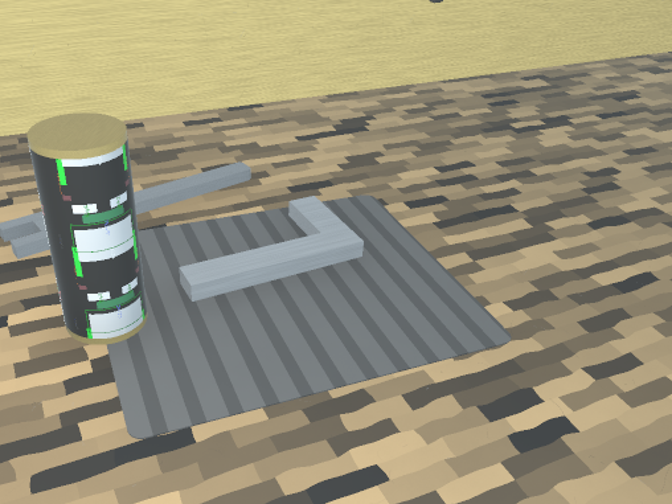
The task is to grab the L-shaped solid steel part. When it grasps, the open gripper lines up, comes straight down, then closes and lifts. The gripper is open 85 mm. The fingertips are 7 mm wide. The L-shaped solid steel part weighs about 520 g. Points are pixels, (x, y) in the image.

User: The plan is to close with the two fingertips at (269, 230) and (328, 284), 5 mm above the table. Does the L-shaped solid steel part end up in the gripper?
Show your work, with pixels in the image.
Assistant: Way in: clear.
The fingers overlap it by 9 mm from their tips.
Width at the pads: 24 mm
Once gripped, the pads press on it head-on.
Weight: about 520 g
Center of mass: (287, 249), 11 mm horizontally from the middle of where it's gripped
The pads can hold that.
Answer: Yes.
